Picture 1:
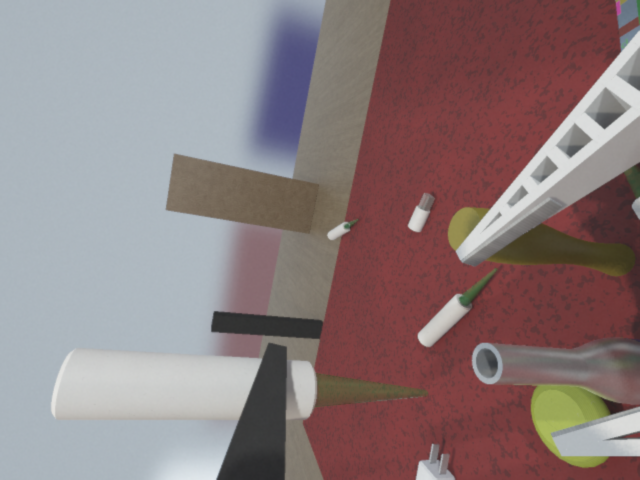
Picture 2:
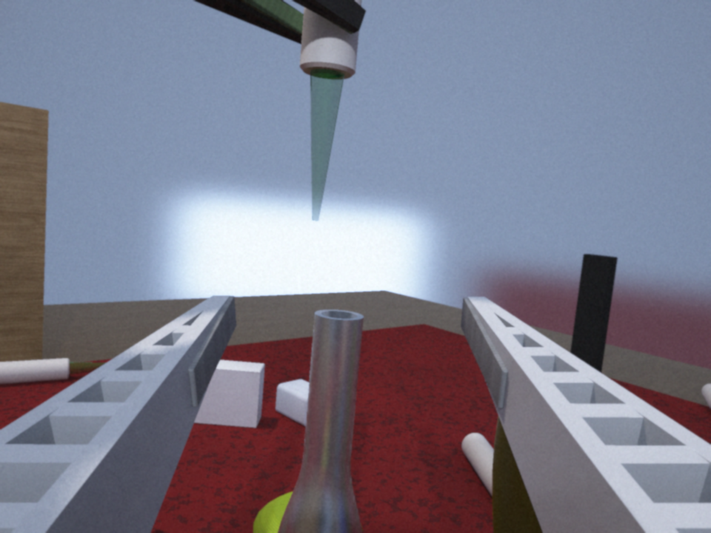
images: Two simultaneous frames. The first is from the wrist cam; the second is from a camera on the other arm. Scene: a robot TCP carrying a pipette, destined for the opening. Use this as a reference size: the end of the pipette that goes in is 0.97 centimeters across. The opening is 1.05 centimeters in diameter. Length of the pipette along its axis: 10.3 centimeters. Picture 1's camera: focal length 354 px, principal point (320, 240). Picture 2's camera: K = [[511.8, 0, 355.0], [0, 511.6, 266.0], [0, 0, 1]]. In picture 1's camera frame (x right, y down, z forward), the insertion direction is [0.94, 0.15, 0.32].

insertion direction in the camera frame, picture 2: [-0.09, 0.99, 0.10]
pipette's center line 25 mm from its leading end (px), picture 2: (322, 133)
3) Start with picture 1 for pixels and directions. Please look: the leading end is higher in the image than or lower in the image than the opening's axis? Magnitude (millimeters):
10.5 mm lower
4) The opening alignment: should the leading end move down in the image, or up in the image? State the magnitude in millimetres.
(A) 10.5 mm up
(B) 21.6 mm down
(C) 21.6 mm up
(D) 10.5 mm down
A
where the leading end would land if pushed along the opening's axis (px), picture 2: (308, 308)
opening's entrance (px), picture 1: (486, 363)
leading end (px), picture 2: (315, 220)
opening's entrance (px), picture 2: (339, 314)
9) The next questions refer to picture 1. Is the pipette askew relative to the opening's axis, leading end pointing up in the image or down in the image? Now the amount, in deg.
1° down
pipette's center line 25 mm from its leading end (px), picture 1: (359, 391)
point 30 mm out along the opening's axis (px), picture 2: (348, 211)
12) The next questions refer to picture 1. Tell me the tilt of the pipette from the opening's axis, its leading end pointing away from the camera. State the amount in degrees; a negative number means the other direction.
1
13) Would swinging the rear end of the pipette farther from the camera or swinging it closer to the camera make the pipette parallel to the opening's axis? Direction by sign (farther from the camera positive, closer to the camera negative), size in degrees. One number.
1
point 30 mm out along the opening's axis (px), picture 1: (416, 359)
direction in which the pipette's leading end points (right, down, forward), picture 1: [0.93, 0.17, 0.33]
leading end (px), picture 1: (426, 393)
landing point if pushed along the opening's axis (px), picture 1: (488, 394)
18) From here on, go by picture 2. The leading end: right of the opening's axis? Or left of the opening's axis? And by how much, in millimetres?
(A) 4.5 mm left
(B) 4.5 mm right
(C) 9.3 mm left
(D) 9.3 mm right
C
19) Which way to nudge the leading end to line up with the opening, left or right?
right
